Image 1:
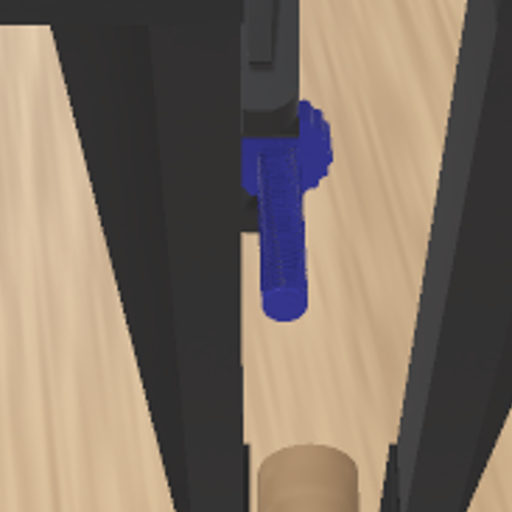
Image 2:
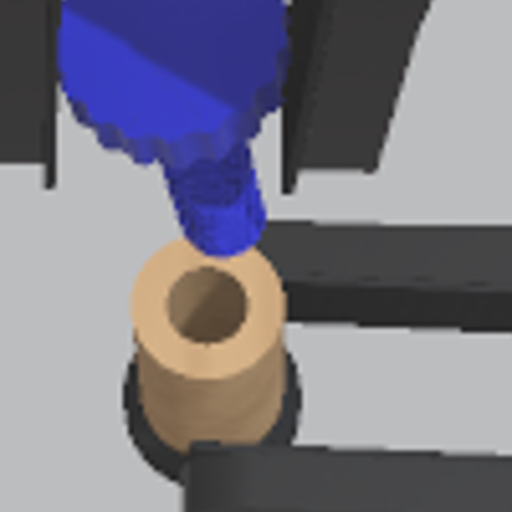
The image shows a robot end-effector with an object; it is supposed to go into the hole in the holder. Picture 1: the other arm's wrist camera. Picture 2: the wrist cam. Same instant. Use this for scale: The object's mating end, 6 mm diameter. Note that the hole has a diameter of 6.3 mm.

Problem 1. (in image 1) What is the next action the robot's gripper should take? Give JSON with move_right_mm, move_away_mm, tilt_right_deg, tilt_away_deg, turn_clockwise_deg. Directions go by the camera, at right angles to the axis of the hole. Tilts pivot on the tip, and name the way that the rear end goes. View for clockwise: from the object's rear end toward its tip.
{"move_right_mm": 2.3, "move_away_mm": 1.6, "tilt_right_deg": 1, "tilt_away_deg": -5, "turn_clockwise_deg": 0}

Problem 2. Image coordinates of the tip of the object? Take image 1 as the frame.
(284, 306)

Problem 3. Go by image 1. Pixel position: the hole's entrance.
(307, 474)

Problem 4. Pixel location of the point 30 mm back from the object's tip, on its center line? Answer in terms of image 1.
(278, 150)

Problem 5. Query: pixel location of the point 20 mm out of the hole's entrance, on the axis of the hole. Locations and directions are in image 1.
(304, 342)

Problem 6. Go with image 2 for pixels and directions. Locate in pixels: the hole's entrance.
(207, 305)

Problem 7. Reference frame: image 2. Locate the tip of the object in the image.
(223, 219)

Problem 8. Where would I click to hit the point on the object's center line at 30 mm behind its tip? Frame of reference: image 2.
(172, 48)

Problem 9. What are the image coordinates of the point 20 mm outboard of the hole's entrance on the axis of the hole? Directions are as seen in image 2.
(202, 211)

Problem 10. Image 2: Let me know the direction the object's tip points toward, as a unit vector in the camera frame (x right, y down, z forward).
[0.16, 0.41, 0.90]

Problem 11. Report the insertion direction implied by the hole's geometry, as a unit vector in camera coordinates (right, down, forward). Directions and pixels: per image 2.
[0.07, 0.42, 0.90]

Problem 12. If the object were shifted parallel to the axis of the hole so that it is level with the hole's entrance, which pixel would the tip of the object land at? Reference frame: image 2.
(227, 334)

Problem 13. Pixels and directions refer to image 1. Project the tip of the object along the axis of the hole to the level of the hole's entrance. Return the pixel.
(288, 466)

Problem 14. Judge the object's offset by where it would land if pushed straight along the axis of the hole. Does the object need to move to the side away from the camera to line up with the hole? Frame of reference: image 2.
Yes

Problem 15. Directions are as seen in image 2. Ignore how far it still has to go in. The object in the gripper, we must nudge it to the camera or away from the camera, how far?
Away from the camera, 2 mm.
